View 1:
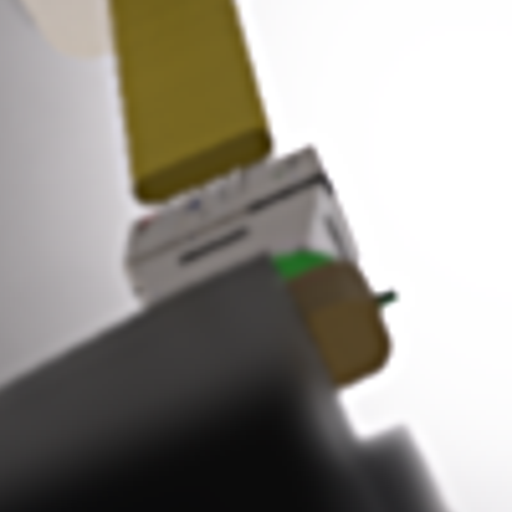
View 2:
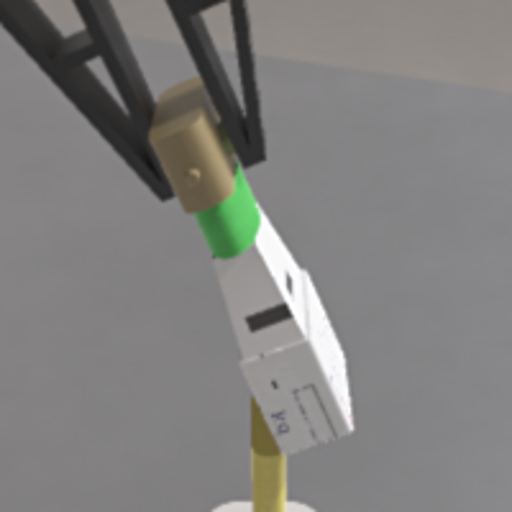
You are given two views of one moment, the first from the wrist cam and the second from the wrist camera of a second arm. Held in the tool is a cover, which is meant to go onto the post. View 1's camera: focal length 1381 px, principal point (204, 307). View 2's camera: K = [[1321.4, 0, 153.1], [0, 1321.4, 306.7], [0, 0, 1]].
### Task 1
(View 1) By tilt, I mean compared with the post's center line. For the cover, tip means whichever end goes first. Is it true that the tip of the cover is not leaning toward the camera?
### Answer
Yes

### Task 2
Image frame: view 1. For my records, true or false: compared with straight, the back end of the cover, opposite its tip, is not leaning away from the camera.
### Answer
True

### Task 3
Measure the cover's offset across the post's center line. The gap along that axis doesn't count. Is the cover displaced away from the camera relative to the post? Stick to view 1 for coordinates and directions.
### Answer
Yes

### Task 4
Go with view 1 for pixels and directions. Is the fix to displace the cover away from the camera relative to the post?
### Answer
No

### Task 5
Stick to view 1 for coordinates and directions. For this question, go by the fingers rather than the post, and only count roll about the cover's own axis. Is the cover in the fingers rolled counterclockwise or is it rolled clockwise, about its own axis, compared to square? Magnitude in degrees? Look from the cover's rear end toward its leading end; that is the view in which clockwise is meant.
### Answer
0.0 degrees

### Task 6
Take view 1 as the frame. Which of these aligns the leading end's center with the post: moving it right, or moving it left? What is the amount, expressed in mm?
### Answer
Left, 3.4 mm

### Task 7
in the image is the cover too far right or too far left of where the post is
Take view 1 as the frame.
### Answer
too far right

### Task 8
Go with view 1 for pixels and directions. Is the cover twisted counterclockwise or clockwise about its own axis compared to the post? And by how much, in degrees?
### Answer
0.0 degrees

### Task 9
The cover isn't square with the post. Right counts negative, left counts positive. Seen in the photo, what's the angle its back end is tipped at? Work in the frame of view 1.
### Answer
2.3°

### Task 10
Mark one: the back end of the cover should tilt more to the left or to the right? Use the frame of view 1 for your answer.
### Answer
right
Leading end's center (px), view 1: (239, 222)
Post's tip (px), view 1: (204, 168)
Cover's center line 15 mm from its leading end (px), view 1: (242, 252)
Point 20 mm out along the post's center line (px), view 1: (221, 256)
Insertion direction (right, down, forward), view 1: [-0.12, -0.64, 0.76]
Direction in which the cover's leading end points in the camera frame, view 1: [0.00, -0.33, 0.95]
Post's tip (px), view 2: (267, 422)
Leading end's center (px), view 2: (314, 403)
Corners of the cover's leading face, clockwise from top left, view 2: (279, 377), (343, 354), (353, 432), (282, 457)
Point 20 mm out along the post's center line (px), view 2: (266, 327)
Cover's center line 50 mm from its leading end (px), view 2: (205, 165)
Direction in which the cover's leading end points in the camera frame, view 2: [0.41, 0.83, 0.37]
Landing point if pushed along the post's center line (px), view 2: (314, 418)
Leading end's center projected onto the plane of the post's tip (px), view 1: (236, 208)
